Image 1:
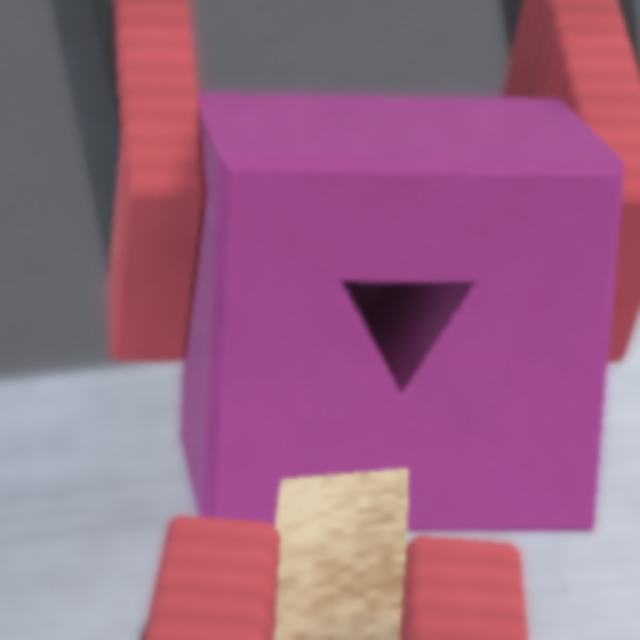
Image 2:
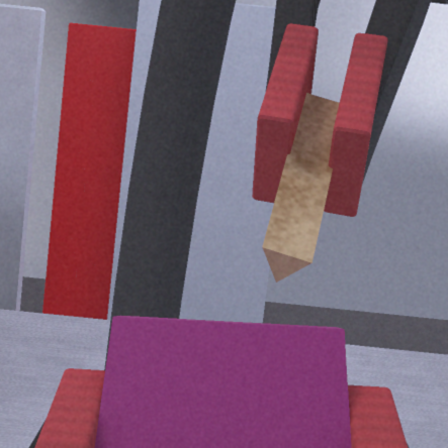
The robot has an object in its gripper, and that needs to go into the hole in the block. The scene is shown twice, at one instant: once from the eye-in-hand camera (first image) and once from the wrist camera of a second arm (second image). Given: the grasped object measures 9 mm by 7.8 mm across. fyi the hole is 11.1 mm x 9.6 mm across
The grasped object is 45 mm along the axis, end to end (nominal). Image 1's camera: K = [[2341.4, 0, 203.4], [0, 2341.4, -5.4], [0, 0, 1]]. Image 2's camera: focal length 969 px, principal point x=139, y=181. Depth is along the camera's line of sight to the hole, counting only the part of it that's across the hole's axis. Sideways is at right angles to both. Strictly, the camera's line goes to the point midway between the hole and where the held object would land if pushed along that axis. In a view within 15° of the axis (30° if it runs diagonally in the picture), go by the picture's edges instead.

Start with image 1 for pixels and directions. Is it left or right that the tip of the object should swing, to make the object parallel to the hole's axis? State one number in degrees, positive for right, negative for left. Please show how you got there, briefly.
Tip at x=348, y=507
10 mm back along its center line: x=344, y=577
If it were straight, that would be at x=372, y=569
The difference has a component of 29.2 px left
At about 15.01 px/mm, that's 29.2 / 15.01 = 1.9 mm
Its rear end leans asin(1.9 / 10) = 11° that way, so its tip points right
=> -11
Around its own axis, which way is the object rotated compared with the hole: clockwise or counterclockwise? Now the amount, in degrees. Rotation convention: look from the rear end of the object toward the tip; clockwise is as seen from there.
10 degrees counterclockwise
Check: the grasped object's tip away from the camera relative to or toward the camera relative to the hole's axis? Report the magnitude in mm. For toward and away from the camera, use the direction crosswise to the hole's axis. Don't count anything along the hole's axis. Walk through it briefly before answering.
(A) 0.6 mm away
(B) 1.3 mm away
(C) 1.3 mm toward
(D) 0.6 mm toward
Image 1: tip at x=348, y=507, hole at x=406, y=320
Image 2: tip at x=283, y=264, hole at x=230, y=368
Let g be the gap along the axis, d the offset away from image 1's camera, and s the offset to the right in image 1
s ≈ -9.9 mm
In image 1 it looks 9.5 mm out along the axis: 0.38 g + 0.92 d + 0.06 s = 9.5
In image 2 it looks 18.4 mm out along the axis: 0.84 g - 0.48 d + 0.25 s = 18.4
Solving: g = 25.2 mm, d = 0.6 mm
=> A
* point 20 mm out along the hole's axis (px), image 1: x=457, y=412
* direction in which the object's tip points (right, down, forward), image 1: [0.09, -0.25, 0.96]
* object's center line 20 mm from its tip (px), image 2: x=302, y=188
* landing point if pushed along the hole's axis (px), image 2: x=284, y=389
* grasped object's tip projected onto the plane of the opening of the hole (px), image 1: x=298, y=379
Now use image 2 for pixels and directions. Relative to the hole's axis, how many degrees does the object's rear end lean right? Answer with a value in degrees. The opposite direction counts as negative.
+11
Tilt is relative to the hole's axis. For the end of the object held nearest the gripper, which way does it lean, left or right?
right
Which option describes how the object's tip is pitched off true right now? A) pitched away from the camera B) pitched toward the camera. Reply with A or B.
B
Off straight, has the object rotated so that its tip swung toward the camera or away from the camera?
Toward the camera
